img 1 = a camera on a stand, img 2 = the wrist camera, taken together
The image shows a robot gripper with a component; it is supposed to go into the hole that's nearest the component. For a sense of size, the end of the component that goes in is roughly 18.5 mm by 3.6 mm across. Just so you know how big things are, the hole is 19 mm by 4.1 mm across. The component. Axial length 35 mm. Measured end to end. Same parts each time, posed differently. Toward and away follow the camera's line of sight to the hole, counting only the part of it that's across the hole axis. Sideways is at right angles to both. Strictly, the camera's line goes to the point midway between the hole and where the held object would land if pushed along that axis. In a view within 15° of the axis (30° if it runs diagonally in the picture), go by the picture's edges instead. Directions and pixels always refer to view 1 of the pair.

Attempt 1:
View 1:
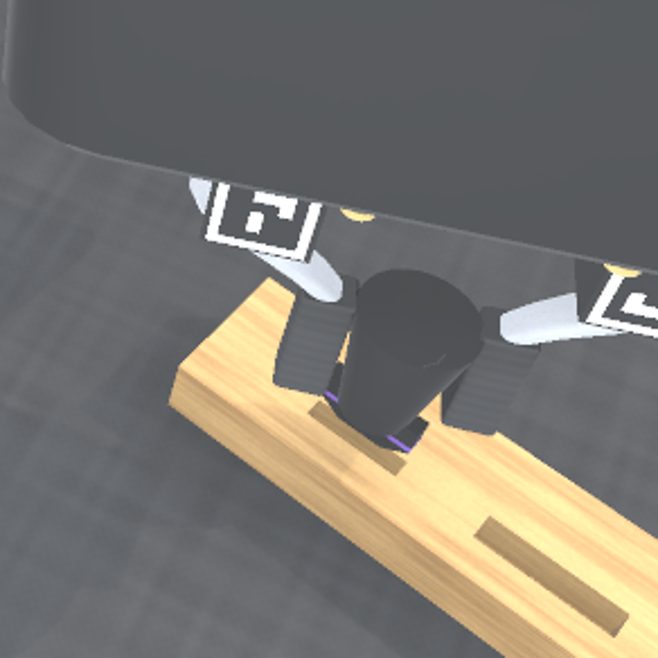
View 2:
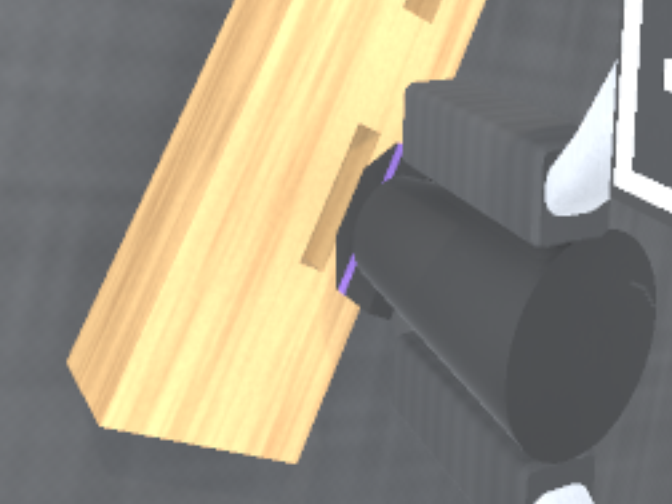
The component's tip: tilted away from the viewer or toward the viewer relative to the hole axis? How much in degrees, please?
0.1° away

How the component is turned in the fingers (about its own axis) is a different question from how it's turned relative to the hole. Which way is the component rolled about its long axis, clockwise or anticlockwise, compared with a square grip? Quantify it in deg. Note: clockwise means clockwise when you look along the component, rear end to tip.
27.2° clockwise

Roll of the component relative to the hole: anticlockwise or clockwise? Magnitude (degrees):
0.0°

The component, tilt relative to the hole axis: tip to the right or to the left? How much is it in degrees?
0.0°
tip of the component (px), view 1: [361, 429]

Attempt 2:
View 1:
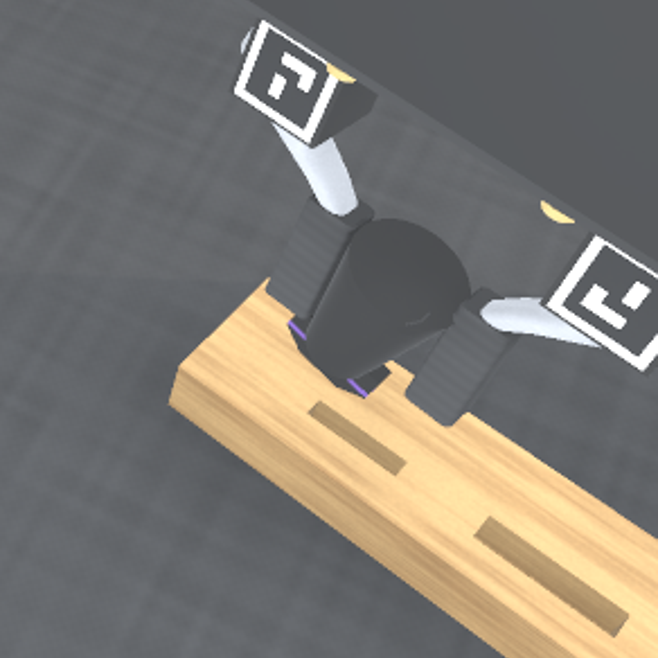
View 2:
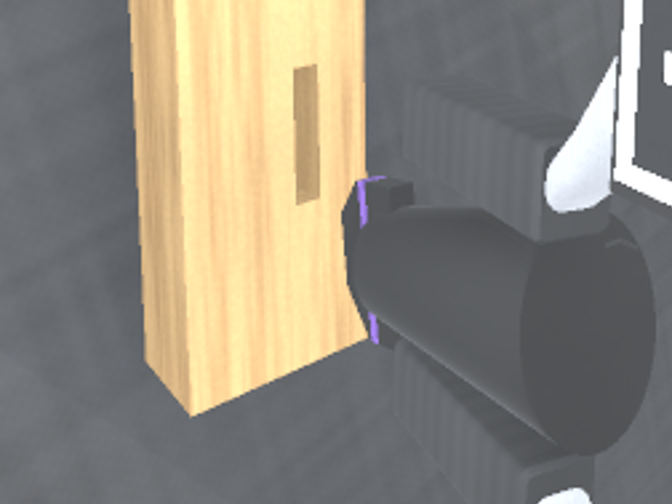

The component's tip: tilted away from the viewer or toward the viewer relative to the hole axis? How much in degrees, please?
2.8° away

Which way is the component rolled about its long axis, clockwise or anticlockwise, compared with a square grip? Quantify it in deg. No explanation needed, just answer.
0.0°

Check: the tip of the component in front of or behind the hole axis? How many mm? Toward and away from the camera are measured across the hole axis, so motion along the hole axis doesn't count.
3.6 mm behind

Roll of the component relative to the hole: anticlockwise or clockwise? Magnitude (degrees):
3.5° clockwise

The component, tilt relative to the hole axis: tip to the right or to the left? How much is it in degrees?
10.8° left
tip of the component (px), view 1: [320, 366]

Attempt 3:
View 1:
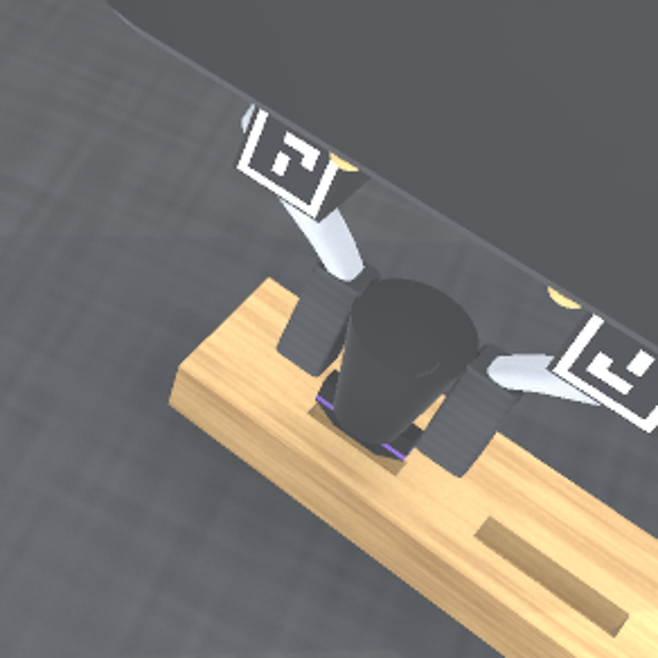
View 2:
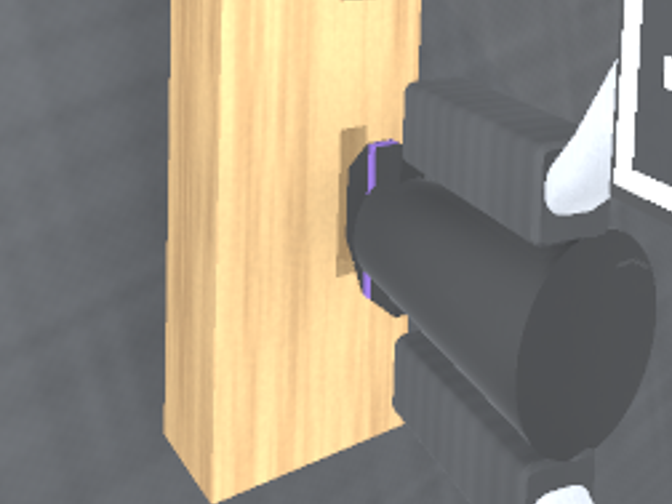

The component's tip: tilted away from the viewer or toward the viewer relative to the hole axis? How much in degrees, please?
0.0°

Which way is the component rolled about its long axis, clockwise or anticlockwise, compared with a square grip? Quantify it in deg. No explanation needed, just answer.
0.0°

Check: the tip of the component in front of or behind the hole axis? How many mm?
0.0 mm

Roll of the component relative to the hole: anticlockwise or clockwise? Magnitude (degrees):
0.0°

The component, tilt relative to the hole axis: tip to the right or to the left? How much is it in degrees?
0.0°
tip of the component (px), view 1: [356, 436]

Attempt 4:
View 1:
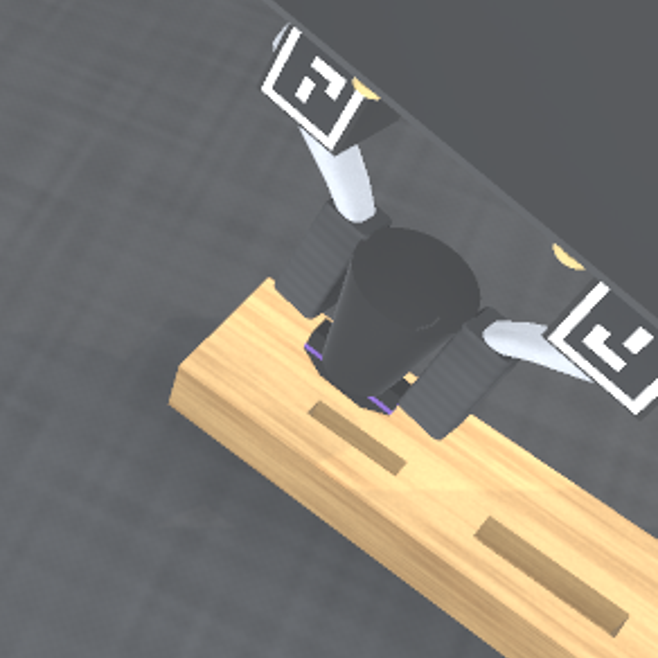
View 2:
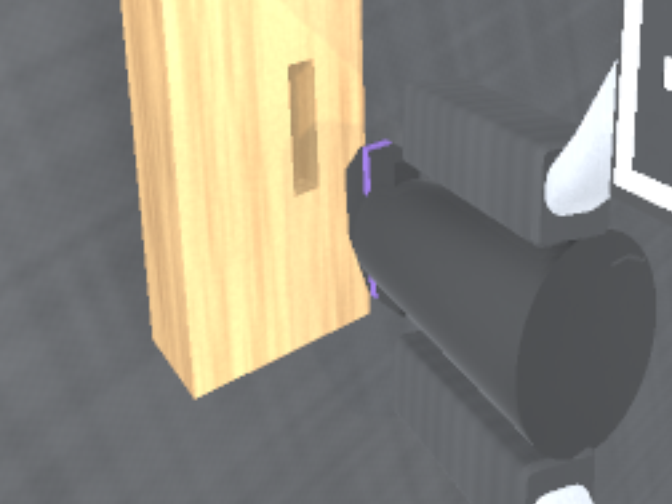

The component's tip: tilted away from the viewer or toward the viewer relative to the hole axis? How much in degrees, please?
0.7° away

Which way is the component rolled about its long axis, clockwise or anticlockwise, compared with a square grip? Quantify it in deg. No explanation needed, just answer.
6.5° anticlockwise

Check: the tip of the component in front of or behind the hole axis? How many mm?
1.1 mm behind

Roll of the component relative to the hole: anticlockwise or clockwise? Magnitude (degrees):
1.4° clockwise

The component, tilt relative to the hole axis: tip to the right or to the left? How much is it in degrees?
4.6° left
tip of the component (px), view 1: [342, 388]

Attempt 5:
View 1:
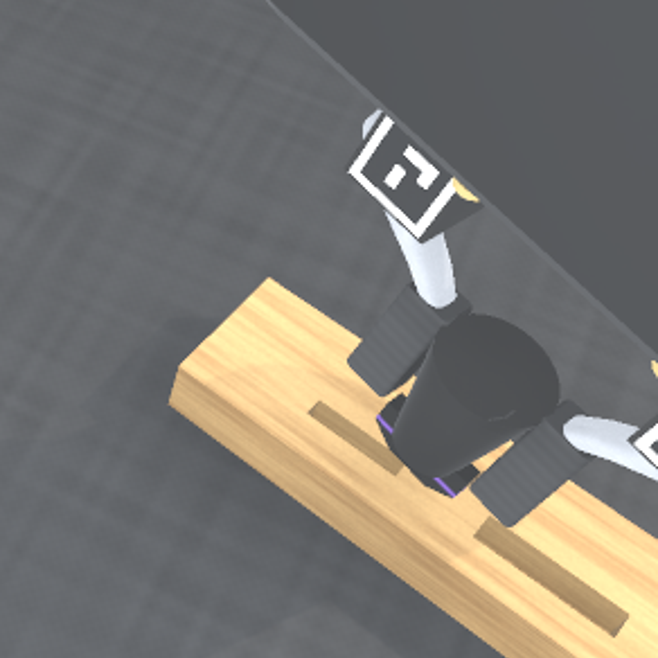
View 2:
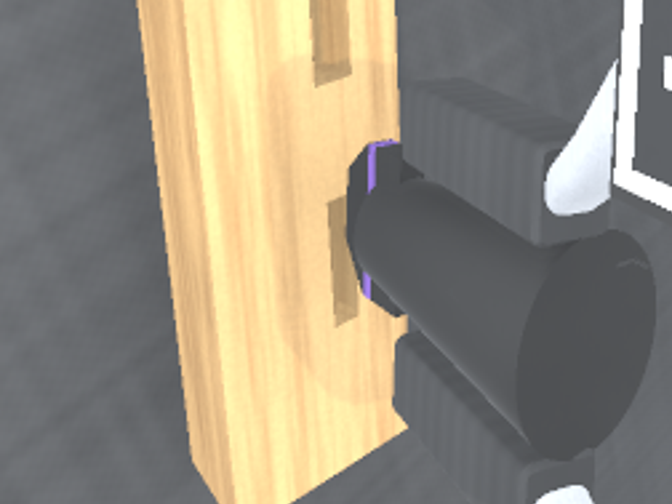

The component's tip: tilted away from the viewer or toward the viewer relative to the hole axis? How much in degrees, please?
0.7° away

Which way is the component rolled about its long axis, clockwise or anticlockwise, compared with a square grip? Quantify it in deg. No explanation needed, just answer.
0.0°

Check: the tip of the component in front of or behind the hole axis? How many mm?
1.5 mm in front

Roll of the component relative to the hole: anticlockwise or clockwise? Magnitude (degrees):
10.1° clockwise

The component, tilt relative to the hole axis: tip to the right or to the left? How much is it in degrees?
5.8° left
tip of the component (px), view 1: [409, 464]

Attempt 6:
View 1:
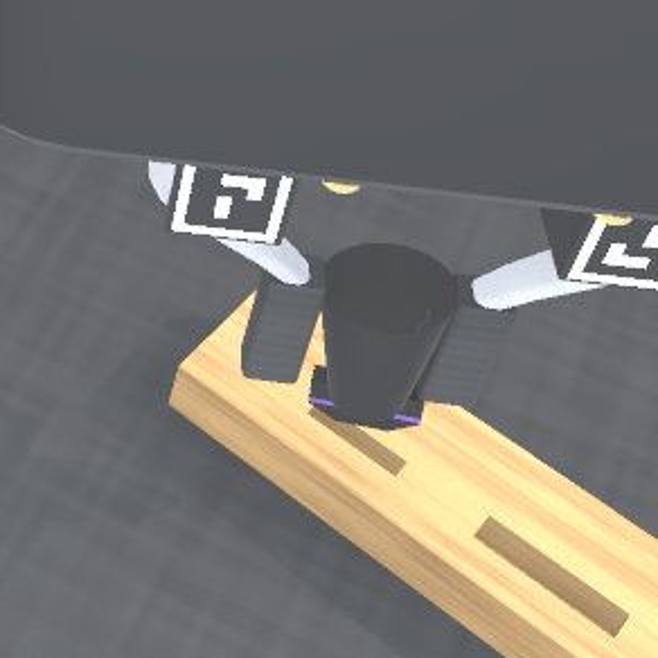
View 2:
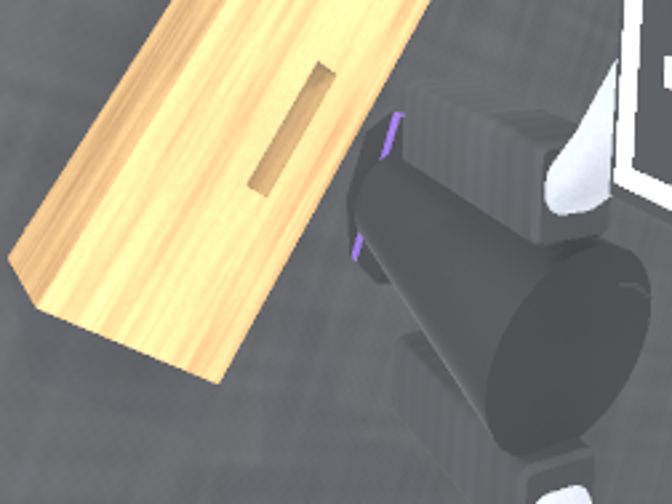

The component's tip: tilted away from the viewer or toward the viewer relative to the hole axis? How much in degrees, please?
1.4° toward

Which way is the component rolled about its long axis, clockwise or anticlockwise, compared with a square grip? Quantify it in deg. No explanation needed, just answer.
11.5° clockwise

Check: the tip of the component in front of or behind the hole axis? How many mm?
4.0 mm in front

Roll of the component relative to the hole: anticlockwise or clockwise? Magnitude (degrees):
23.9° anticlockwise

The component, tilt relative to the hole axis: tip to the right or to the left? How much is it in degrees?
9.5° right
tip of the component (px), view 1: [361, 422]
